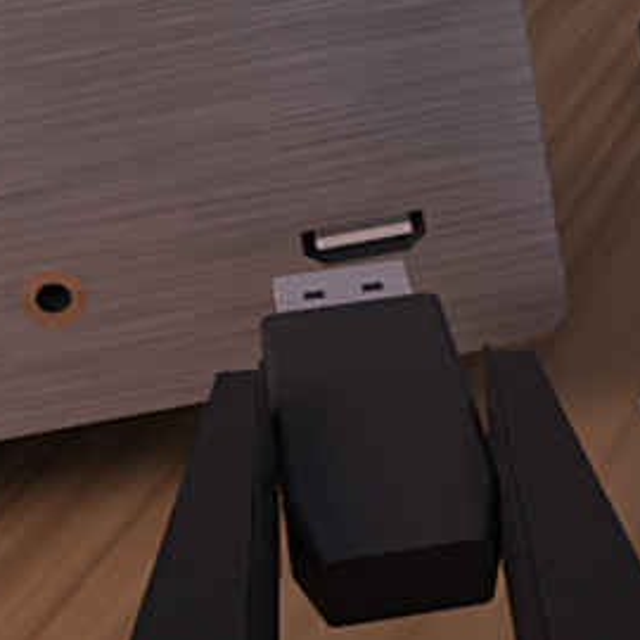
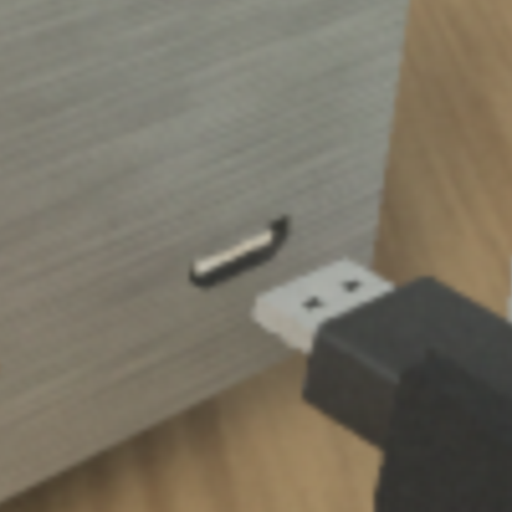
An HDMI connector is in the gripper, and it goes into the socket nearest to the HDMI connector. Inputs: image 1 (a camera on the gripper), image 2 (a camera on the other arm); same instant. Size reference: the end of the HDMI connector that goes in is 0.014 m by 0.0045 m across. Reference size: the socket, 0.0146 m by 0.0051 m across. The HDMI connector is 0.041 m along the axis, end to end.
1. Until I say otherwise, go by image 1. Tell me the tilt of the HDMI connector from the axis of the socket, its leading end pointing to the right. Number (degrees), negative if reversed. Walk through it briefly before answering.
Leading end at (339, 284)
30 mm back along its center line: (386, 487)
If it were straight, that would be at (362, 486)
The difference has a component of 23.9 px to the right
At about 11.26 px/mm, that's 23.9 / 11.26 = 2.1 mm
Its rear end leans asin(2.1 / 30) = 4° that way, so its leading end points to the left
Answer: -4

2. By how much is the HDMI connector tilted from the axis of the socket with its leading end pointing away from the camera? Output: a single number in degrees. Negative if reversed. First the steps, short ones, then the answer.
If it were straight, the HDMI connector would be seen about 35° from end-on
It's seen about 36° from end-on
Its rear end leans 36 - 35 = 1° further from the camera, so its leading end points nearer to the camera
Answer: -1

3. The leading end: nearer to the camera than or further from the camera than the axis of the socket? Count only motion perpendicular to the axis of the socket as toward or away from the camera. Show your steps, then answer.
Image 1: leading end at (339, 284), socket at (364, 239)
Image 2: leading end at (296, 294), socket at (240, 255)
Let g be the gap along the axis, d the offset away from image 1's camera, and s the offset to the right in image 1
s ≈ -3.5 mm
In image 1 it looks 4.3 mm out along the axis: 0.55 g + 0.83 d + 0.01 s = 4.3
In image 2 it looks 7.1 mm out along the axis: 0.81 g + 0.37 d + 0.45 s = 7.1
Solving: g = 11.9 mm, d = -2.7 mm
Answer: Nearer

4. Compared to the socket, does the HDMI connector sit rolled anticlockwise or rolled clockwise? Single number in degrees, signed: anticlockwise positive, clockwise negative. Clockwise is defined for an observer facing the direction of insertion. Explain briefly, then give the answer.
Across its leading end, its midline runs from (275, 293) to (402, 275)
Matched to the socket, that would run from (275, 299) to (401, 270)
So it's rolled about 6° clockwise
Answer: -6
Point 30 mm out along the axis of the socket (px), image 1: (390, 414)
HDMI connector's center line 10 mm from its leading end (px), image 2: (371, 339)
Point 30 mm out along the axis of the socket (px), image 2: (445, 390)
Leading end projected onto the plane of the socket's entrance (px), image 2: (219, 243)
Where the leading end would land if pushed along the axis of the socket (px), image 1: (332, 224)
